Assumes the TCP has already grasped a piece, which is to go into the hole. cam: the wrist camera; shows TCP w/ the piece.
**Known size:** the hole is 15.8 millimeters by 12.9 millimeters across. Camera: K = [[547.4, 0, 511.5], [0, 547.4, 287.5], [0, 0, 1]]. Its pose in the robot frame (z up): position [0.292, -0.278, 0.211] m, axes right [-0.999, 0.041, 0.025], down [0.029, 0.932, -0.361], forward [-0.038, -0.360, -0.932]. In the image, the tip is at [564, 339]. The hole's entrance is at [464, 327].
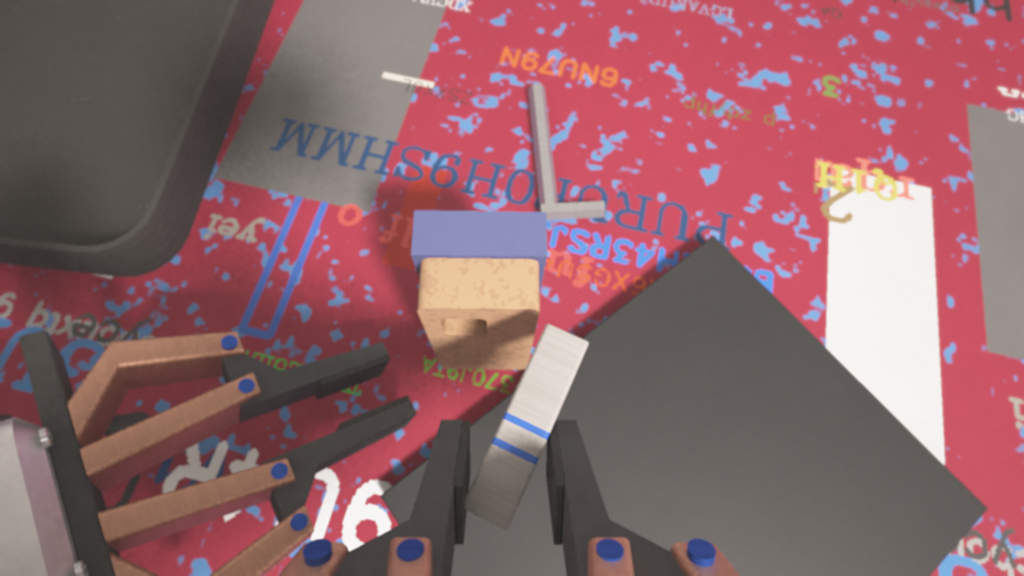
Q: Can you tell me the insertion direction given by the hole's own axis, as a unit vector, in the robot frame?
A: [-0.04, -1.00, 0.00]

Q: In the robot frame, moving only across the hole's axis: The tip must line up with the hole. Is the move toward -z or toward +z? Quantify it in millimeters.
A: 20.2 mm -z

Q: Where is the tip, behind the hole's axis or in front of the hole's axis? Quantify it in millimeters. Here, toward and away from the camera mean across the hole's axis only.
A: 19.6 mm in front

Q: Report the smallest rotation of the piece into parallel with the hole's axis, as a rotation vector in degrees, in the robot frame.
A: [2, 0, 25]

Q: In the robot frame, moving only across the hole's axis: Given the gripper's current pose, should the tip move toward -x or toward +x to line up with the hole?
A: +x

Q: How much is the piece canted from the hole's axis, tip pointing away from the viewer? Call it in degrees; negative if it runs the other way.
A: -2

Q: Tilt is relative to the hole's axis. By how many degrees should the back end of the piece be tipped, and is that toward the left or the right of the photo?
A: 25°, toward the right.

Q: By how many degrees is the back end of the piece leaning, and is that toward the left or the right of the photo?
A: 25°, toward the left.

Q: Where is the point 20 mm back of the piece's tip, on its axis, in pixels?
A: [532, 412]

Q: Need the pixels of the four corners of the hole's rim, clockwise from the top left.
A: [440, 318], [486, 319], [487, 335], [445, 334]

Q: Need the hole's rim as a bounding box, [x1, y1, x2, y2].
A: [440, 318, 487, 335]

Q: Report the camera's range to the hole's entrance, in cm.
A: 16.1 cm

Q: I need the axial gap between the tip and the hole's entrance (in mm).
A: 9.3

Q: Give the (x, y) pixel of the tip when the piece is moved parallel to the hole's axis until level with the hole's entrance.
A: [563, 305]

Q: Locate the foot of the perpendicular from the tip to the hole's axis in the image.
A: [463, 358]

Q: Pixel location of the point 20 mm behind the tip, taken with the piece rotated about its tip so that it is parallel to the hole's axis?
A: [567, 420]

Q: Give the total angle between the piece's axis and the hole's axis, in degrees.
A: 25
